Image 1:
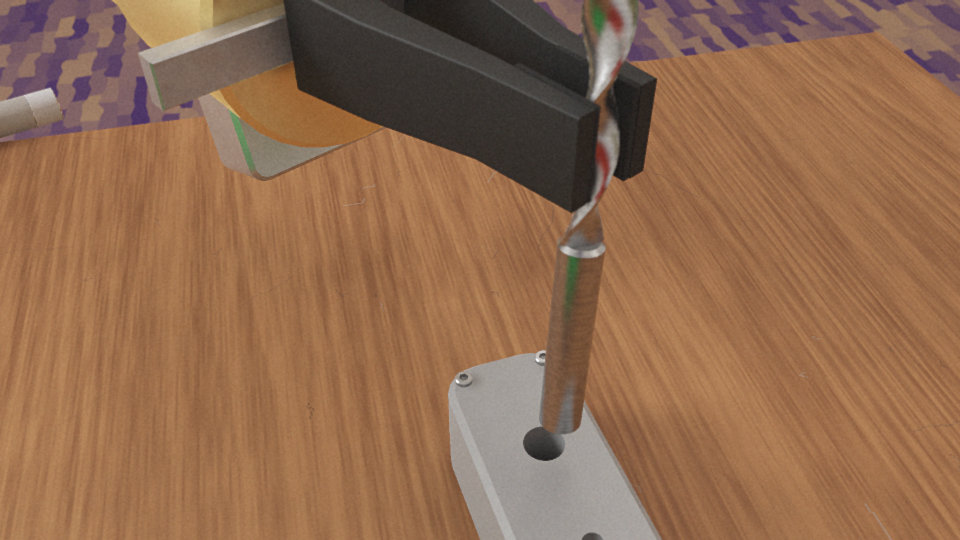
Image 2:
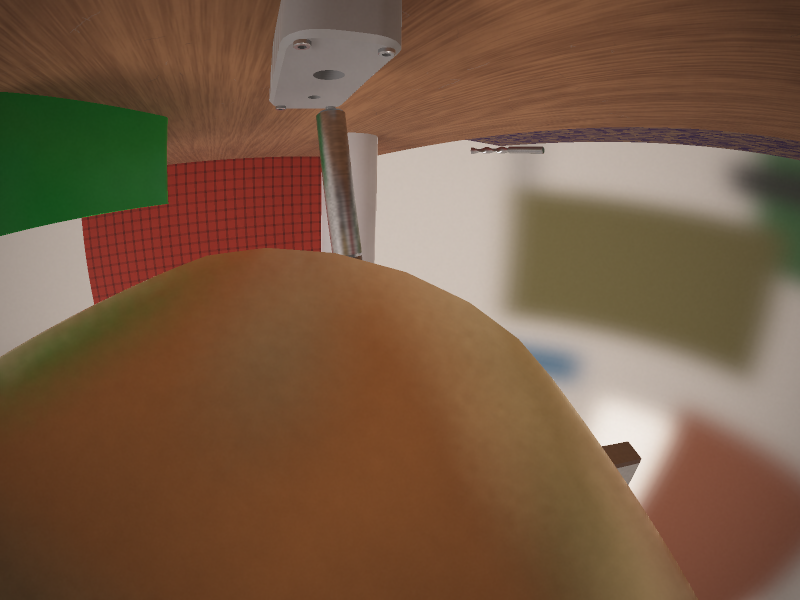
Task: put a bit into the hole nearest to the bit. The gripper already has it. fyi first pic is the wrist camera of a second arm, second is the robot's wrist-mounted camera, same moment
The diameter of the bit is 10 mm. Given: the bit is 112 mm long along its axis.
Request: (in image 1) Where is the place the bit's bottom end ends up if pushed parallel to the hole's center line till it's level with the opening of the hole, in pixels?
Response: [556, 454]

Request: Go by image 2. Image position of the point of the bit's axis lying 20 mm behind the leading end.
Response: [336, 167]

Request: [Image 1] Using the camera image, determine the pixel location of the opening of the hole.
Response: [544, 443]

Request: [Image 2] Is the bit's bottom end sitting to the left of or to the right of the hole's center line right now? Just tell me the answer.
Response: right

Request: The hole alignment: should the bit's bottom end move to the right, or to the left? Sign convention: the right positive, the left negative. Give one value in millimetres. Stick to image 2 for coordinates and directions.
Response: -1

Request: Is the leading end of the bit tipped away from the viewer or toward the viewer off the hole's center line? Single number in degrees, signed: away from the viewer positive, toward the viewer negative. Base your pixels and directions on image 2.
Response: +6

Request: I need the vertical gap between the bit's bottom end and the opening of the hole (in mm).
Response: 12

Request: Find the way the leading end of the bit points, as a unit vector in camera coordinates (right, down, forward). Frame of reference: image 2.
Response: [-0.12, -0.97, -0.22]

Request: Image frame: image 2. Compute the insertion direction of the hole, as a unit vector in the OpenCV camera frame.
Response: [0.01, -0.95, -0.30]

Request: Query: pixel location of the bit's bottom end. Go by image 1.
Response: [559, 422]

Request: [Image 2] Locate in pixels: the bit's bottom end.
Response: [330, 112]

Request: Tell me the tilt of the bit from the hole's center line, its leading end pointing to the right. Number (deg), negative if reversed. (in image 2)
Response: -7

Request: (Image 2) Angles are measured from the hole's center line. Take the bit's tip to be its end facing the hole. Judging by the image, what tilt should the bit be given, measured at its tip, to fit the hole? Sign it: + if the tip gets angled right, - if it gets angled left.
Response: 7°

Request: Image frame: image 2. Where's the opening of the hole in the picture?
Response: [328, 75]

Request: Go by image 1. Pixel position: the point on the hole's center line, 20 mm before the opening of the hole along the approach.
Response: [548, 391]

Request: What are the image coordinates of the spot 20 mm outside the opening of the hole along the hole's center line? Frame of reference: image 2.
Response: [327, 131]

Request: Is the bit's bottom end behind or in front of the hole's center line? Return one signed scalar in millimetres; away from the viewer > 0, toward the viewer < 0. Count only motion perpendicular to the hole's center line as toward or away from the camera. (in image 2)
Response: +4

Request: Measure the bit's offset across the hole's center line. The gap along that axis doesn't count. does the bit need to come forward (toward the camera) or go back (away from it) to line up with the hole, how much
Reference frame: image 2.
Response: forward, 4 mm

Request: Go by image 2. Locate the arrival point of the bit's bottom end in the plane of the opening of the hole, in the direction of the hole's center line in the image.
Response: [331, 79]

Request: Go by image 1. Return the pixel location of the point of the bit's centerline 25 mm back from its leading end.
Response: [569, 339]
